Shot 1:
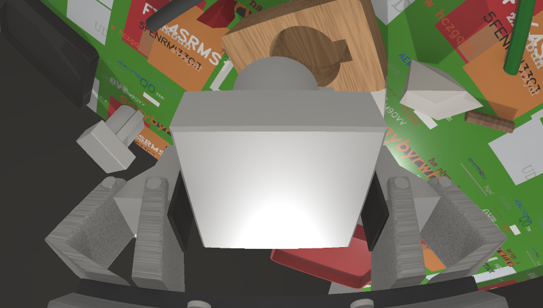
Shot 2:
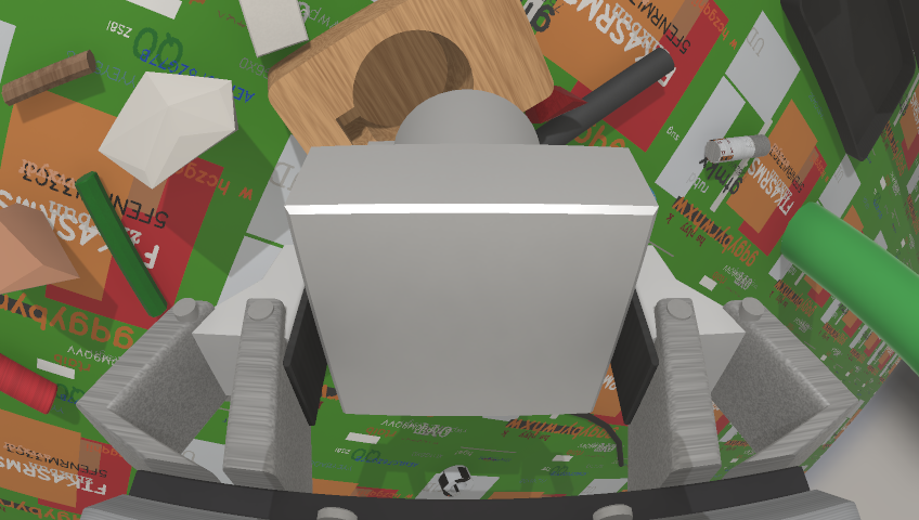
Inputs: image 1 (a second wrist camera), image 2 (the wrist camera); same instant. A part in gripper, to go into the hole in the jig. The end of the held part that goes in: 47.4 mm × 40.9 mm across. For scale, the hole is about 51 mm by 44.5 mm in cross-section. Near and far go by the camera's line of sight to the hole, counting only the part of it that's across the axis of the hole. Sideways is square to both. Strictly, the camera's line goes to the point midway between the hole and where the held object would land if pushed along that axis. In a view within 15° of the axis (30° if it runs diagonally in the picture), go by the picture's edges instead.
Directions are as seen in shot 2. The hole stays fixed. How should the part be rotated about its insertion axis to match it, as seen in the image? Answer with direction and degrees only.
counterclockwise 25 degrees
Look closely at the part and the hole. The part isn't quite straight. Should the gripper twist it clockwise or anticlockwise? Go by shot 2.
anticlockwise
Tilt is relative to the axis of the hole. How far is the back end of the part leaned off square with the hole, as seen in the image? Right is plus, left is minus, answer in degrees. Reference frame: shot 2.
-20°
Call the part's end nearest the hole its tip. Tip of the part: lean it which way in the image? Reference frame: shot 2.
Left
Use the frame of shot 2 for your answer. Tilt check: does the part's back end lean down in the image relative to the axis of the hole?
yes
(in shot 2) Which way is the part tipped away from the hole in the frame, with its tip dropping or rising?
rising
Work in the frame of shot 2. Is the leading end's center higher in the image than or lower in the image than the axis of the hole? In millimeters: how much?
lower, 6.8 mm
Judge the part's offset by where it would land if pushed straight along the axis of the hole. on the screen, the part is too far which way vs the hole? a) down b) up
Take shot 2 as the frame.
a
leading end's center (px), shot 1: (275, 95)
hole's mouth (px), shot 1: (304, 59)
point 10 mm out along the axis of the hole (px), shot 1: (299, 67)
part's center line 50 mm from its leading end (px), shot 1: (277, 168)
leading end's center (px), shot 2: (466, 155)
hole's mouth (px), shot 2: (415, 91)
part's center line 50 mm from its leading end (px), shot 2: (469, 278)
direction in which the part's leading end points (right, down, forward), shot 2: [0.00, -0.66, 0.75]
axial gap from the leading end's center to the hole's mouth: 47.8 mm
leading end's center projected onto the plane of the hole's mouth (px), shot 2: (419, 109)
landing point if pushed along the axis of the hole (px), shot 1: (302, 49)
